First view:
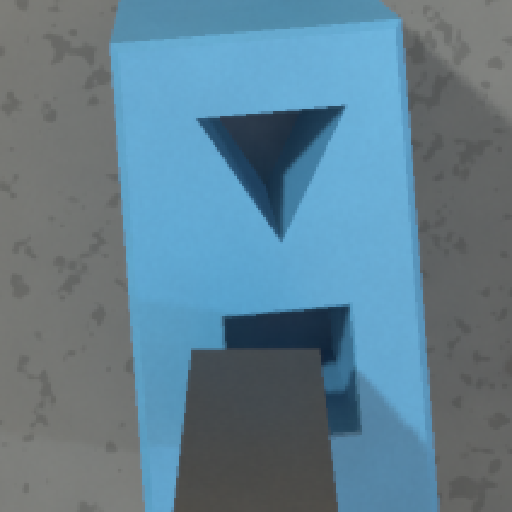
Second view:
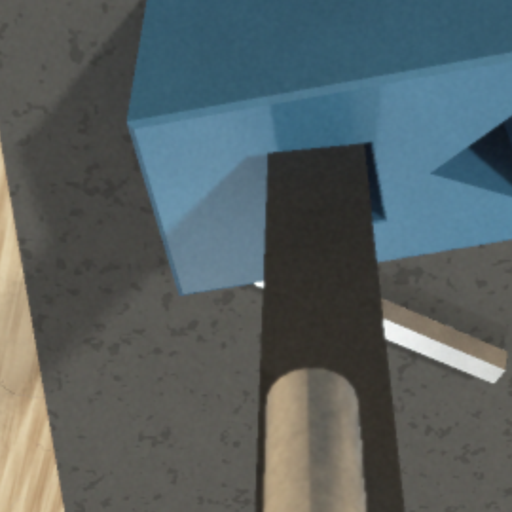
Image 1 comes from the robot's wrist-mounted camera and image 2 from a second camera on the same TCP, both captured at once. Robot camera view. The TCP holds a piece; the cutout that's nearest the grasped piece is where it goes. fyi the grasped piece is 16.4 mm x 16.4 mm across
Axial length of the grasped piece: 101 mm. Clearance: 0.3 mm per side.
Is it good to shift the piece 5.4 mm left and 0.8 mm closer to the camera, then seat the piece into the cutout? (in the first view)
Not yet. That move goes the wrong way. Swing the piece's rear end 3.8° right, pivoting on its leading end. Twist it 4.2° counterclockwise, as seen from its rear end. Shift the piece 5.4 mm right and 0.8 mm closer to the camera. Then slide it straight in.
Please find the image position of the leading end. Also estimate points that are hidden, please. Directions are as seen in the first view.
(255, 409)
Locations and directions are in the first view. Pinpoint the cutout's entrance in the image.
(291, 375)
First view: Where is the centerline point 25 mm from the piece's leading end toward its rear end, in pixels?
(255, 503)
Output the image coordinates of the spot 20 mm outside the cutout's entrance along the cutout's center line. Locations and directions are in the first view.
(306, 438)
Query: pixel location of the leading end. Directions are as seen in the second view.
(320, 186)
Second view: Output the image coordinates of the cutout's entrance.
(331, 190)
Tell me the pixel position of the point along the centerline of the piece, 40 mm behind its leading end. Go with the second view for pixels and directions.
(326, 324)
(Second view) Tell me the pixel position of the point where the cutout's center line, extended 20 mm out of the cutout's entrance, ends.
(338, 257)
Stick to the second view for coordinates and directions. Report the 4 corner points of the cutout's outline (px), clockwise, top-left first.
(276, 159), (371, 143), (385, 220), (294, 236)
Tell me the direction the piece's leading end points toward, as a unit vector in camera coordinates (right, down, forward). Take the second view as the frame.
[0.00, -0.47, 0.88]
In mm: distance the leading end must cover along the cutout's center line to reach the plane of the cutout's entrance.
6.2 mm
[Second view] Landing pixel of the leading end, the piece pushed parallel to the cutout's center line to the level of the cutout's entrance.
(318, 167)
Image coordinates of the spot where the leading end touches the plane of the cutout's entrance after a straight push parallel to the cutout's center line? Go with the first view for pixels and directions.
(252, 390)
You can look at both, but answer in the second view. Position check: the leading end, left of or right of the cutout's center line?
Left
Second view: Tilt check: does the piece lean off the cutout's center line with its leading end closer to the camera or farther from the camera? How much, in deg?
Farther, 3.6°
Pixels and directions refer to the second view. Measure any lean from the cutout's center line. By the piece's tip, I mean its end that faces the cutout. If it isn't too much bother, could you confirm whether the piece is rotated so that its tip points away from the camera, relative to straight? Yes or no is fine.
Yes
